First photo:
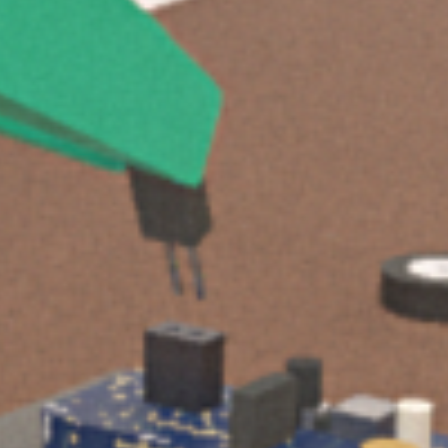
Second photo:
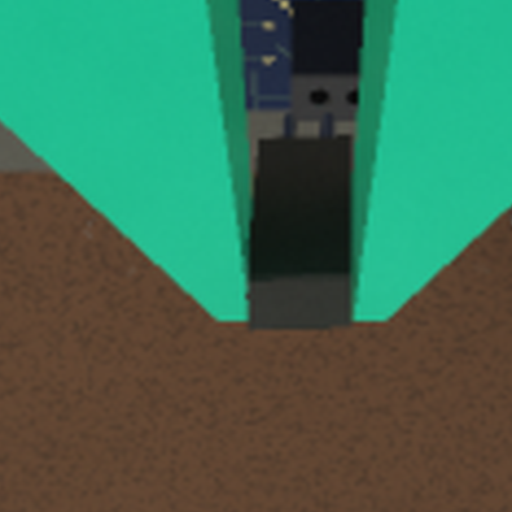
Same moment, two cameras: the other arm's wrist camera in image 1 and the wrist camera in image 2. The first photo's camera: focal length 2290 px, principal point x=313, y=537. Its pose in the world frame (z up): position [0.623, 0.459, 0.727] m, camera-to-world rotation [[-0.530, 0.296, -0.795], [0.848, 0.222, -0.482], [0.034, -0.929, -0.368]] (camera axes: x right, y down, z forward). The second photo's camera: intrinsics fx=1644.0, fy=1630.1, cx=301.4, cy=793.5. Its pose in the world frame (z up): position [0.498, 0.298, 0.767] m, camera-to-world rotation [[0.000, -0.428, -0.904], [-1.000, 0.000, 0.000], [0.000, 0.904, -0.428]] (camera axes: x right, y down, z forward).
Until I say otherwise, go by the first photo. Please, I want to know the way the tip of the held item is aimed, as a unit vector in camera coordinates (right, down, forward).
[0.14, 0.76, 0.64]
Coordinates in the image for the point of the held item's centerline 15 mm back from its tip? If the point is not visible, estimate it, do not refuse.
x=169, y=193
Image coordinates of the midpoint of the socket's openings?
x=184, y=331
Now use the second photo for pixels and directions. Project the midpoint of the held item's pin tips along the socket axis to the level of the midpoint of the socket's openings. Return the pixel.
x=308, y=72
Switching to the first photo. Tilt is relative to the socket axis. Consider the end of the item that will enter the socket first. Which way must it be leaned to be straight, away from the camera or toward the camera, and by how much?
Toward the camera, 18.0°
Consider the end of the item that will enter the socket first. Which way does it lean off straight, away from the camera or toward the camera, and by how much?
Away from the camera, 18.0°
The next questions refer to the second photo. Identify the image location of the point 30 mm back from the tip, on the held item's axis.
x=300, y=273
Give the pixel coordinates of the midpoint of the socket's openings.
x=338, y=98
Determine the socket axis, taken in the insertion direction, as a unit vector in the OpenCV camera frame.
[0.00, -0.90, 0.43]
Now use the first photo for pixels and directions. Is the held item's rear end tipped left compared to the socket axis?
Yes
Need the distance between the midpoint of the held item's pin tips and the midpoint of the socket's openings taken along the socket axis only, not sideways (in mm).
6.1 mm
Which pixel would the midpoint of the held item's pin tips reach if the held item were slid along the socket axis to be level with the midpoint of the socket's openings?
x=189, y=340
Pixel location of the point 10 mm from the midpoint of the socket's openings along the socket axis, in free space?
x=185, y=256
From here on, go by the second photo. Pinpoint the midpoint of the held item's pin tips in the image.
x=308, y=120
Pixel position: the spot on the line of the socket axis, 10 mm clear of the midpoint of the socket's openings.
x=339, y=177
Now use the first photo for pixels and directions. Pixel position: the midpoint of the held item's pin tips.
x=190, y=294
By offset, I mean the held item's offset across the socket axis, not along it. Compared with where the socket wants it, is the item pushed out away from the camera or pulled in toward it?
Pulled in
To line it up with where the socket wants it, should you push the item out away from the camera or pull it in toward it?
Push out
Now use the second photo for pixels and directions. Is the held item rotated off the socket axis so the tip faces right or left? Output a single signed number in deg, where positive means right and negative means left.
1.0
